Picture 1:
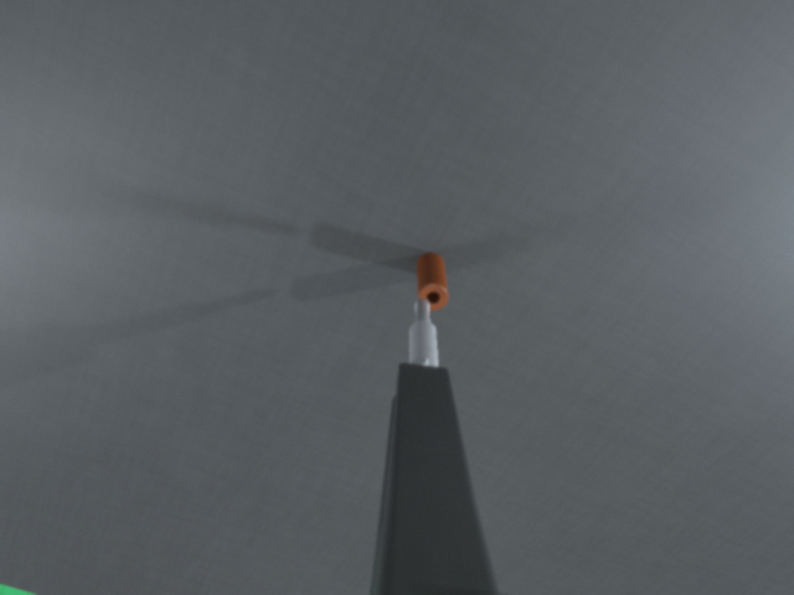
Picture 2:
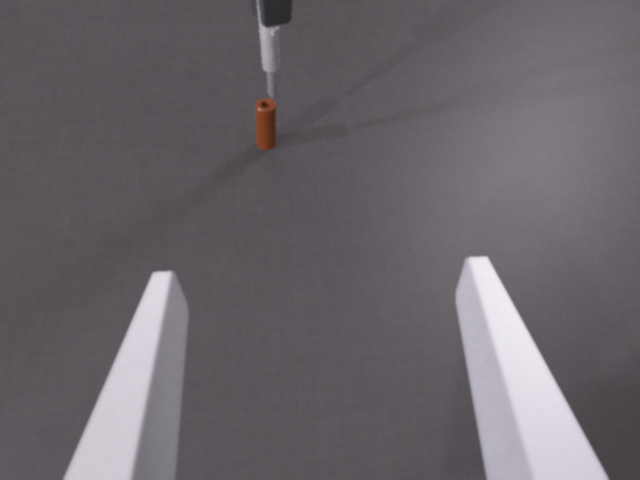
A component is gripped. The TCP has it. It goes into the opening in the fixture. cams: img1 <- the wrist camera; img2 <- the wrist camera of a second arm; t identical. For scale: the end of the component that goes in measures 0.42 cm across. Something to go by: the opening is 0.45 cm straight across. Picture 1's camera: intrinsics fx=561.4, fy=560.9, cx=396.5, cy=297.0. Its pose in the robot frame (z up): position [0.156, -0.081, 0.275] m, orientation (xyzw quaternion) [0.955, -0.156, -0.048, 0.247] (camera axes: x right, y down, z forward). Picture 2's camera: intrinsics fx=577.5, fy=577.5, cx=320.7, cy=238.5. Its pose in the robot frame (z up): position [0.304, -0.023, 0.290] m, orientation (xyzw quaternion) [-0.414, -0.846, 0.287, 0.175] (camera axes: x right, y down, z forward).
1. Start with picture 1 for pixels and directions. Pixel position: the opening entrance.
[433, 298]
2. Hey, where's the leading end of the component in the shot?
[421, 300]
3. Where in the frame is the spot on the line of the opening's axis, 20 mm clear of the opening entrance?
[436, 332]
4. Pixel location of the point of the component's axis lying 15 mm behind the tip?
[422, 330]
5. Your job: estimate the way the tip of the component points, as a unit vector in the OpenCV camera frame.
[0.02, -0.58, 0.81]
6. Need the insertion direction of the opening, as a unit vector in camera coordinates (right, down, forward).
[0.01, -0.49, 0.87]
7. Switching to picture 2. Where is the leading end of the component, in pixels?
[273, 97]
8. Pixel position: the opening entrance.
[265, 104]
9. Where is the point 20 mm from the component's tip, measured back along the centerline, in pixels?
[270, 57]
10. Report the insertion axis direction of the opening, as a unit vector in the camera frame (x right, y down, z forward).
[-0.06, 0.63, 0.77]
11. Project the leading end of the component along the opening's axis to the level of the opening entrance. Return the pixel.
[273, 102]
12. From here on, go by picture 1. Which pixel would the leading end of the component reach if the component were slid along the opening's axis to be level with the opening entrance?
[421, 295]
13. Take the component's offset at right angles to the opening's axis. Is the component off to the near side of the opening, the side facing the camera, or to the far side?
near
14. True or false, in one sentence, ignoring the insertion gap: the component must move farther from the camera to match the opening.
True, it must move farther from the camera.
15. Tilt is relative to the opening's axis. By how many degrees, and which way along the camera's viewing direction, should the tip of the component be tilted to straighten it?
6° away from the camera
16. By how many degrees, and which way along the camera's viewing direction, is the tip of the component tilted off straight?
6° toward the camera
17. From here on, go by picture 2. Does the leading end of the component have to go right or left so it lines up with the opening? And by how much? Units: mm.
4 mm left
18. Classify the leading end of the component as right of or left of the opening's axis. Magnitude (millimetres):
4 mm right
